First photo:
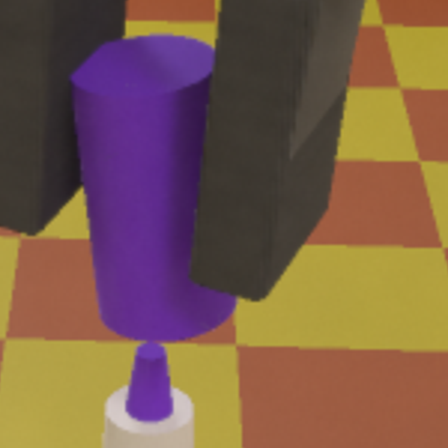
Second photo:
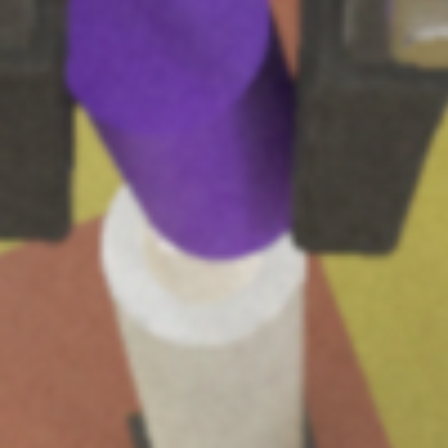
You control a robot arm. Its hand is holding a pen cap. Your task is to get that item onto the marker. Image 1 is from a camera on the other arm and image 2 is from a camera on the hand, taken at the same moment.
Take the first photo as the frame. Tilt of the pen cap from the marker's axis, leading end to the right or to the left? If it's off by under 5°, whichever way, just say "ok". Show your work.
Leading end at (168, 307)
20 mm back along its center line: (151, 144)
If it were straight, that would be at (173, 147)
The difference has a component of 22.2 px to the left
At about 9.52 px/mm, that's 22.2 / 9.52 = 2.3 mm
Its rear end leans asin(2.3 / 20) = 7° that way, so its leading end points to the right
Final answer: Right
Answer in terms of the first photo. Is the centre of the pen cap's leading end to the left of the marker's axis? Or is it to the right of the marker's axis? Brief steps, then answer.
Leading end at (168, 307), marker at (151, 350)
Gap along the axis ≈ 8.8 mm
Pushed straight on, it lands at (165, 372)
Its miss has a component of 15.3 px to the right
Scale that way ≈ 8.73 px/mm
Offset = 15.3 / 8.73 = 1.8 mm
Final answer: Right
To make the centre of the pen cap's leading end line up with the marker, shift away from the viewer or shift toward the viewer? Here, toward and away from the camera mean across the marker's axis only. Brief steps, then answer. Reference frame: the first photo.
The first photo: leading end at (168, 307), marker at (151, 350)
The second photo: leading end at (225, 170), marker at (193, 167)
Let g be the gap along the axis, d the offset away from the first photo's camera, and s the offset to the right in the first photo
s ≈ 1.8 mm
In the first photo it looks 4.9 mm out along the axis: 0.83 g + 0.56 d = 4.9
In the second photo it looks -0.6 mm out along the axis: 0.34 g + 0.92 d + 0.2 s = -0.6
Solving: g = 8.8 mm, d = -4.3 mm
Final answer: Away
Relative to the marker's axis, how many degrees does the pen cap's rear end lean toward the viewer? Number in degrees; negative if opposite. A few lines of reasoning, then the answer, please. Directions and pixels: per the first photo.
If it were straight, the pen cap would be seen about 57° from end-on
It's seen about 60° from end-on
Its rear end leans 60 - 57 = 3° away from the viewer, so its leading end points toward the viewer
Final answer: -3
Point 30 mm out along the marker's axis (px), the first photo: (158, 118)
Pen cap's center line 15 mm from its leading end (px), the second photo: (194, 101)
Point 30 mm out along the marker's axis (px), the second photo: (174, 23)
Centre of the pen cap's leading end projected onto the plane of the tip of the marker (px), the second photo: (228, 206)
